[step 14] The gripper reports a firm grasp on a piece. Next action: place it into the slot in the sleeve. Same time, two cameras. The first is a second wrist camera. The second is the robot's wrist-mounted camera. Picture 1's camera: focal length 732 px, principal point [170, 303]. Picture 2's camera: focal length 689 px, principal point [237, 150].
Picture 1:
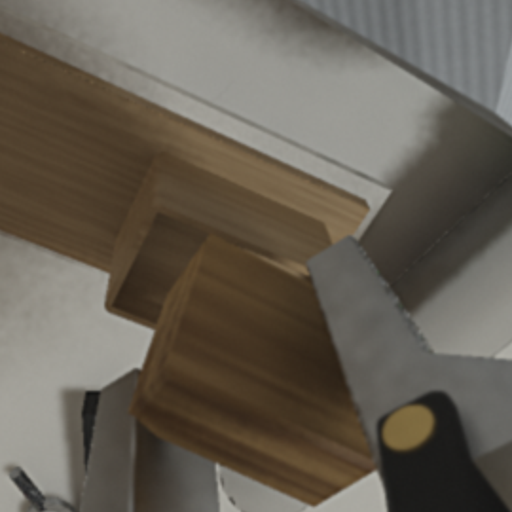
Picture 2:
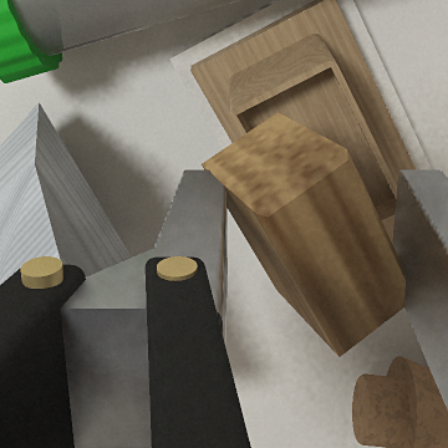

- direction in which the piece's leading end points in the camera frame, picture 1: [0.25, -0.73, 0.63]

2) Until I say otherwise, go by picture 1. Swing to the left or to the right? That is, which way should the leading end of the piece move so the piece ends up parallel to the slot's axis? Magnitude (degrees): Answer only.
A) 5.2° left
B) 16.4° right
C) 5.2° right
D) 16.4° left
D

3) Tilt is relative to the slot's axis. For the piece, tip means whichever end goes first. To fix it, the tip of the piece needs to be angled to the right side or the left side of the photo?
It needs to be angled to the left side.
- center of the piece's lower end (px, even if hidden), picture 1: [278, 305]

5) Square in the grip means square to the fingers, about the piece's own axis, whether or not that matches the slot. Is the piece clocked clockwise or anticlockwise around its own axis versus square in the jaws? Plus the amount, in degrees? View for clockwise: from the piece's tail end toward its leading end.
anticlockwise, 28.6°
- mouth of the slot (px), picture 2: [321, 164]
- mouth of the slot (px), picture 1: [225, 298]
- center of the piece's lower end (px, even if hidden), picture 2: [274, 203]
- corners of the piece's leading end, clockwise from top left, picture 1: [214, 235], [386, 321], [334, 365], [176, 289]
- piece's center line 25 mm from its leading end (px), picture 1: [247, 446]
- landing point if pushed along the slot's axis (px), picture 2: [270, 172]
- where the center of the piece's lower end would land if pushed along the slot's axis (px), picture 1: [269, 260]

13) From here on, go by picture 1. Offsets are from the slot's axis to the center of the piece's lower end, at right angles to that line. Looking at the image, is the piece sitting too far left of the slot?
No

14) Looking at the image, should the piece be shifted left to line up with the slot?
Yes
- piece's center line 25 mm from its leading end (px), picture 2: [346, 261]
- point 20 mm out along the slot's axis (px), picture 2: [337, 210]

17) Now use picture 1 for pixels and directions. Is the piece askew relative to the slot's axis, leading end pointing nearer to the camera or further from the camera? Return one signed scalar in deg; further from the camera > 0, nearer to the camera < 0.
-14.2

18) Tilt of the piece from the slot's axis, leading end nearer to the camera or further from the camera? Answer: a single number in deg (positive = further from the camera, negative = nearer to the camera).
-14.2

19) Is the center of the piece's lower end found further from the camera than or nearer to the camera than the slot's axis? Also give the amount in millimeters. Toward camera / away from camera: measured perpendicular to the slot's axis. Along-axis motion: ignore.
nearer, 6.2 mm

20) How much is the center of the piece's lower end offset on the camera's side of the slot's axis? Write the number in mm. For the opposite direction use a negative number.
6.2
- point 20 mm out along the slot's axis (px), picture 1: [231, 369]

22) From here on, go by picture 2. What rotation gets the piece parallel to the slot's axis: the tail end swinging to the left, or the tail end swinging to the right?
left

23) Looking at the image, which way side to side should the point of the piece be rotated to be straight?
Right
